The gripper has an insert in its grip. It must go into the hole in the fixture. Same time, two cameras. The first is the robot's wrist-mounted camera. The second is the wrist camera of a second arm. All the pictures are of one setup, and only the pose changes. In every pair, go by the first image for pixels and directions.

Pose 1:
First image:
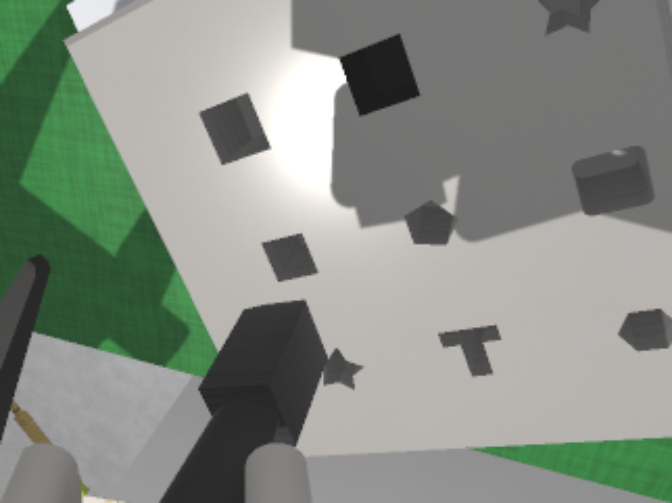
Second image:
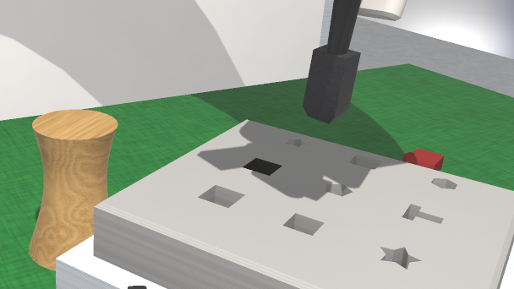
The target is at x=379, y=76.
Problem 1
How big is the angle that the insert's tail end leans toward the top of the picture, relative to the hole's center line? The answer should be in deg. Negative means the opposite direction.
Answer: -4
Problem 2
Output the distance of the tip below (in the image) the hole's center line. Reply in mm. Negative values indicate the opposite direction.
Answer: 29.9

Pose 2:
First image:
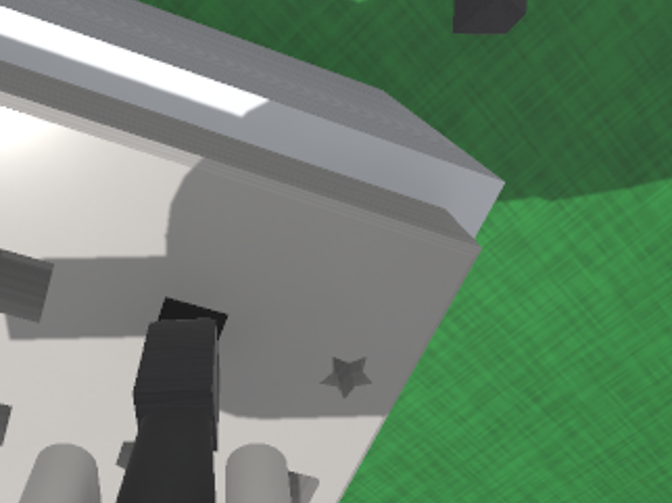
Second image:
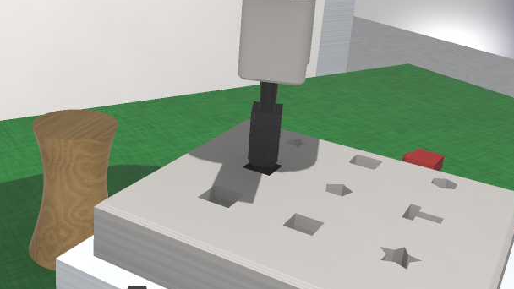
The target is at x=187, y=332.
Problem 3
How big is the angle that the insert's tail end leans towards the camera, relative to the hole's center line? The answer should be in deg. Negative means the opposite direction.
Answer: 1
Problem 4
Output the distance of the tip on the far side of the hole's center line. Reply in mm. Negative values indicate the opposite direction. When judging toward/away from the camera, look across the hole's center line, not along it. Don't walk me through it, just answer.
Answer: 0.0
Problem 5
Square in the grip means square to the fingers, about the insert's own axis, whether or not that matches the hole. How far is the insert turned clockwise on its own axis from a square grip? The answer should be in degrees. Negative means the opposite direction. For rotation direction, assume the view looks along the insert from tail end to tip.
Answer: -3

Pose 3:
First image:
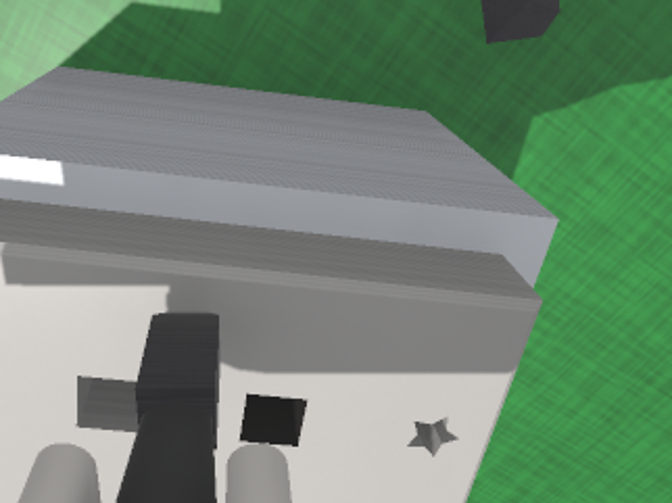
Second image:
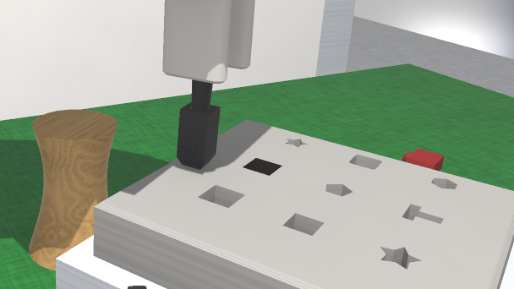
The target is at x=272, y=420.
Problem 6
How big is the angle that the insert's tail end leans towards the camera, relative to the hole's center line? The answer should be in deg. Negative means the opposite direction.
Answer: -1
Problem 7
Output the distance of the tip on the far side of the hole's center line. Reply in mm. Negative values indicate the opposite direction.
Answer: -18.9
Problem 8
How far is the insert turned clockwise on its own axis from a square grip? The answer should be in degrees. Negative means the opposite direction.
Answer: 0
